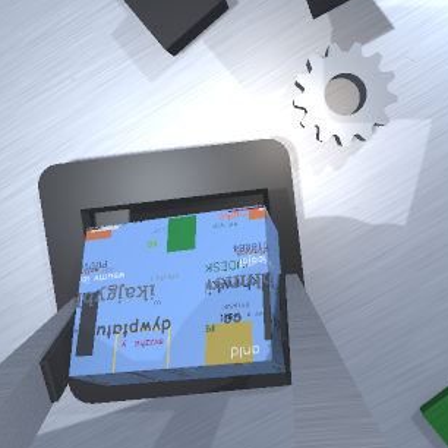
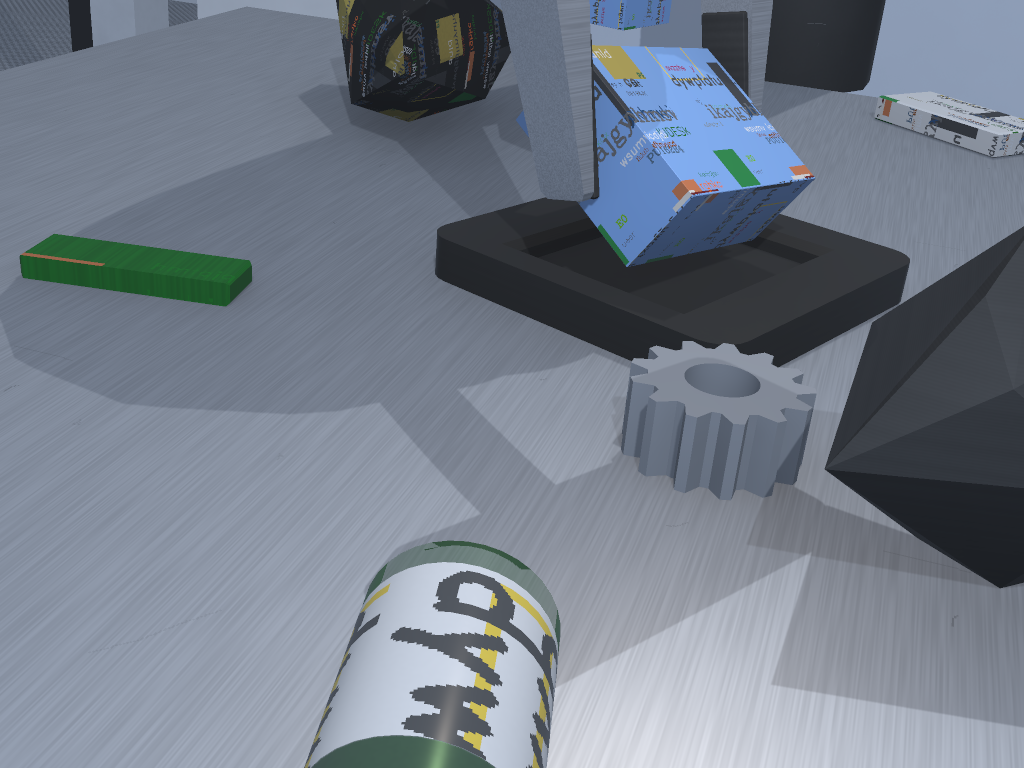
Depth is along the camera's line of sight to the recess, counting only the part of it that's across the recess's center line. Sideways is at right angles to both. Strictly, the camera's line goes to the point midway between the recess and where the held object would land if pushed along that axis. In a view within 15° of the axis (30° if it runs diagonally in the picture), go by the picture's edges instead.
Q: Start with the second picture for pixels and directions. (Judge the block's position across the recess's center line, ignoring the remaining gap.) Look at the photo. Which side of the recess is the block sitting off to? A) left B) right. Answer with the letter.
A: A
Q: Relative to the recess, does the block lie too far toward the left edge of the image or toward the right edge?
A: It lies too far toward the left edge.
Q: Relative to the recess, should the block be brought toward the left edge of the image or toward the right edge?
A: It should be brought toward the right edge.
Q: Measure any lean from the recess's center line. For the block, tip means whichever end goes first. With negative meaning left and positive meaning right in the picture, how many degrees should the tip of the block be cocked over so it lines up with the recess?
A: 31°
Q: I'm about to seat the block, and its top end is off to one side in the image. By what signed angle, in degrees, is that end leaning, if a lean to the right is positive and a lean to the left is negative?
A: 31°
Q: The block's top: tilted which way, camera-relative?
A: Toward the camera.
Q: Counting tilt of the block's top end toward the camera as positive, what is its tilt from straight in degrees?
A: 14°
